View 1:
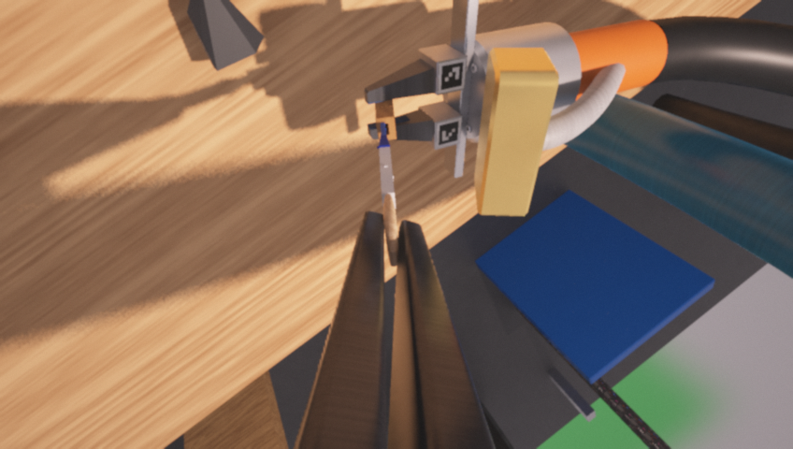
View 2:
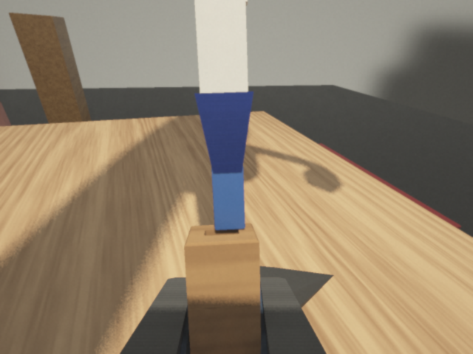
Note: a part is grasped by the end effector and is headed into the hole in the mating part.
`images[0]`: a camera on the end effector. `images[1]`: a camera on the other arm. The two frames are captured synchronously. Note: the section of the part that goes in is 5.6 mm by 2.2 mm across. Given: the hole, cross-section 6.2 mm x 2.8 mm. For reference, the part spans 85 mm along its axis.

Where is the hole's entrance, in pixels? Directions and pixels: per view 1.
(386, 129)
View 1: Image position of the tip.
(383, 127)
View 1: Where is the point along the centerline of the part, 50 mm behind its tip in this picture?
(388, 191)
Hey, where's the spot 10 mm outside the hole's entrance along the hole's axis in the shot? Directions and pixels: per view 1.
(386, 140)
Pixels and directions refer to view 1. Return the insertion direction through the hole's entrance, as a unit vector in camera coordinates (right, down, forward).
[-0.05, -0.68, 0.74]
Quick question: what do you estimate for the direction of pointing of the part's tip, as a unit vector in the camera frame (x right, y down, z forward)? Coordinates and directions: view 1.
[-0.07, -0.68, 0.73]
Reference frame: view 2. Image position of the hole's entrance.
(221, 232)
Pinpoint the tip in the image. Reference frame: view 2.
(229, 227)
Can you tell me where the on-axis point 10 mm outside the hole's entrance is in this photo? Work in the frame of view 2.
(219, 177)
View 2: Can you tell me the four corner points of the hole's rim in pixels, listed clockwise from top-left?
(204, 230), (238, 228), (239, 234), (204, 235)
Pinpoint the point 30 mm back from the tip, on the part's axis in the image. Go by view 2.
(222, 57)
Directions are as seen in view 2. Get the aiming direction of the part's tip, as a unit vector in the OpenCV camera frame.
[0.04, 0.99, 0.15]
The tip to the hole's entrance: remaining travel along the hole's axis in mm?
0.4 mm
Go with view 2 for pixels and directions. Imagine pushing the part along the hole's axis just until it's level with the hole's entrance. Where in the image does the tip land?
(230, 229)
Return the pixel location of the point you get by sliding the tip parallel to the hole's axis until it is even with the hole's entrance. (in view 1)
(383, 126)
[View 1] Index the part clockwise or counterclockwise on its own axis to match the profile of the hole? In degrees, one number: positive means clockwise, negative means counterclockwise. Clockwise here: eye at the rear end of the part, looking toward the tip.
-2
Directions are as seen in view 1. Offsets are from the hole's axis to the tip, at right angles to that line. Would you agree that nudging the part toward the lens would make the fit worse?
Yes
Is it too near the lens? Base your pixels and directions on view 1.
Yes
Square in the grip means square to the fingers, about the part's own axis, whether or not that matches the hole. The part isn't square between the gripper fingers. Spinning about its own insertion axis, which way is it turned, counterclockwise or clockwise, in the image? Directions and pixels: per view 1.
counterclockwise
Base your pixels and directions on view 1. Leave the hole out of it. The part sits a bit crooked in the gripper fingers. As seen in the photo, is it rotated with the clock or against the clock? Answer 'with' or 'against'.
against
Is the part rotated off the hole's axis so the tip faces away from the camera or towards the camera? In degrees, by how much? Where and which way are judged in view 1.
Towards, 1°
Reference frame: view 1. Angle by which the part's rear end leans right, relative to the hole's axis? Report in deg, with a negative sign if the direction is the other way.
1
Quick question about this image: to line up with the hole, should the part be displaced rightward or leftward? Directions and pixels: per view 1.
It should be displaced rightward.
